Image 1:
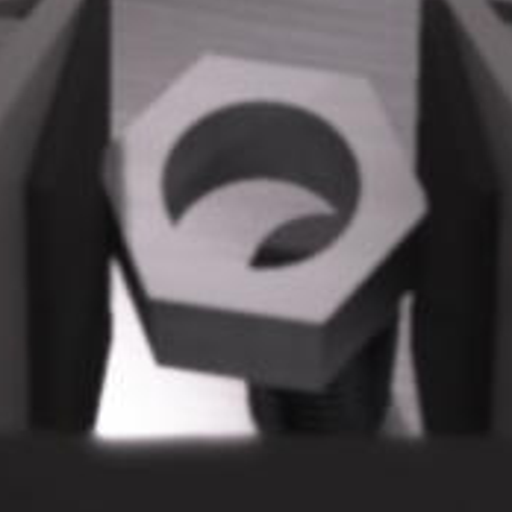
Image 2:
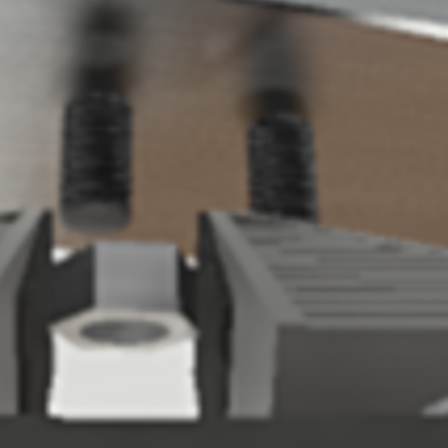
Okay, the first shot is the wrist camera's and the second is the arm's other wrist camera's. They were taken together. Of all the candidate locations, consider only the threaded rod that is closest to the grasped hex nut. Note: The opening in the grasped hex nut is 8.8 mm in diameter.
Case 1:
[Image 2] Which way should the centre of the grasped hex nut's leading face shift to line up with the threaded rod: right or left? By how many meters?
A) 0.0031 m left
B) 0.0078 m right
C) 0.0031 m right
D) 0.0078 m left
A
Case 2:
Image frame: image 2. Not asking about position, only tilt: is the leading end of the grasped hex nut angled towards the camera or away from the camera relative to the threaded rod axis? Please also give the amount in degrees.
0°
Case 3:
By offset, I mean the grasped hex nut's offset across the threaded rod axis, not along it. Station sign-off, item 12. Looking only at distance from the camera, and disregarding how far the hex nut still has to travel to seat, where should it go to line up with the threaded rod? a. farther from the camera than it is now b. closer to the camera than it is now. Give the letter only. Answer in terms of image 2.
a
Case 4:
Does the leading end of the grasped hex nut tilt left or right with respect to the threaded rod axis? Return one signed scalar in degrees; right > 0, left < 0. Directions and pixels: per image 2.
0
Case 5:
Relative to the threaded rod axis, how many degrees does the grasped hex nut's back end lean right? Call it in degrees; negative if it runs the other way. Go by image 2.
0
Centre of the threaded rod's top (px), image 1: (325, 277)
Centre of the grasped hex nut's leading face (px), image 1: (261, 260)
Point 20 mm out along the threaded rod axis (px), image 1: (339, 37)
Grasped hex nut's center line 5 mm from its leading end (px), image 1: (261, 204)
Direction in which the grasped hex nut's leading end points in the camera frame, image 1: [-0.01, 0.58, 0.81]
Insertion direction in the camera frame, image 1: [-0.02, 0.59, 0.81]
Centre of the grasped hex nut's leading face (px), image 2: (125, 265)
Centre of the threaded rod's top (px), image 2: (95, 221)
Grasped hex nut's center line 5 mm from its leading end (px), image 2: (125, 314)
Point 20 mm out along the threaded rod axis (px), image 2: (90, 415)
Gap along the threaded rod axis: 0.0056 m
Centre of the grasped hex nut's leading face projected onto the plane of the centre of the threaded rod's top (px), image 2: (125, 212)
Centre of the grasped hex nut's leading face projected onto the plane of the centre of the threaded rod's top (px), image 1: (260, 319)
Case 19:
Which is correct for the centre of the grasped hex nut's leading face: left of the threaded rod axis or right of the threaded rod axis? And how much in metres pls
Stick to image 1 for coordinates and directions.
0.0031 m left
